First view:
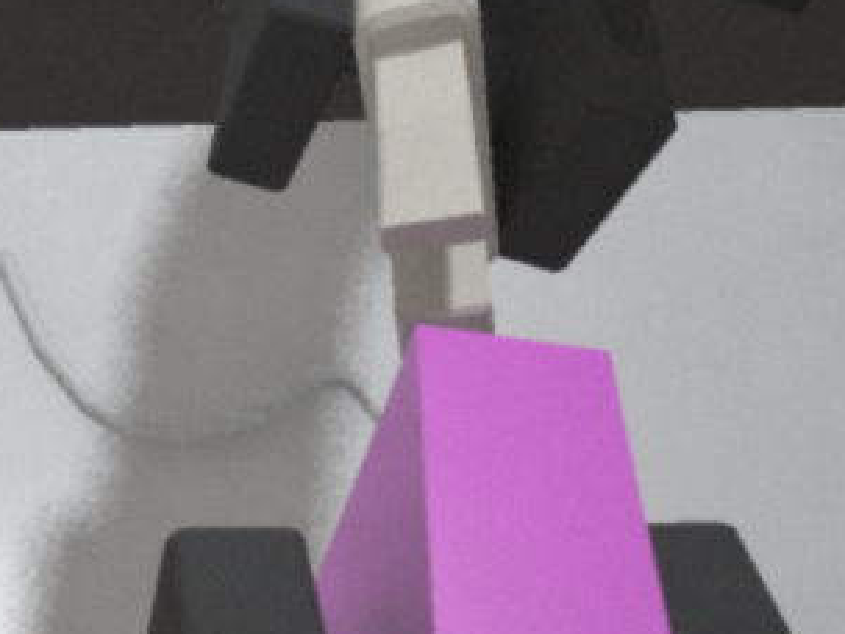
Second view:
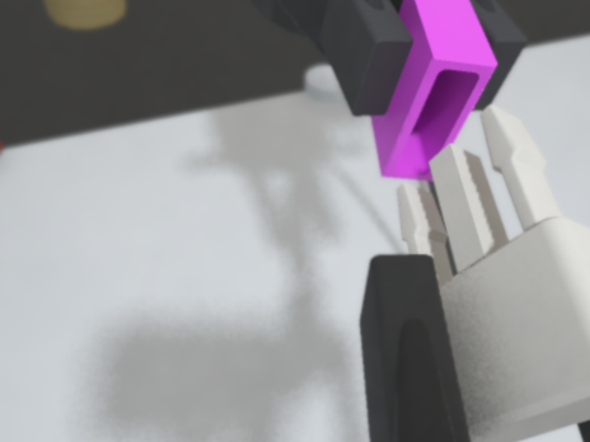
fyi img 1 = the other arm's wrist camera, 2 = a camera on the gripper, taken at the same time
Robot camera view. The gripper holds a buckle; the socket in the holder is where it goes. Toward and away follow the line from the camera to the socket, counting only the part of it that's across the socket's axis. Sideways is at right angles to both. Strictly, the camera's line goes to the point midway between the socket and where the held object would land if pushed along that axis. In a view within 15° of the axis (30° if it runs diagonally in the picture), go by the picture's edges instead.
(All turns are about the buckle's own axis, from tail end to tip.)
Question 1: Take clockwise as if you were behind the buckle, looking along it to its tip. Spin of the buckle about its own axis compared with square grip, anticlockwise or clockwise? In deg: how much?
31 degrees clockwise
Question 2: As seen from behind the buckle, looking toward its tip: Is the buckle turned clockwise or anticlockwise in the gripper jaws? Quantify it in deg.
31 degrees clockwise
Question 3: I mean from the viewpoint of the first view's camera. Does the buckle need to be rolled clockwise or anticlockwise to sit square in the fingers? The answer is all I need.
clockwise
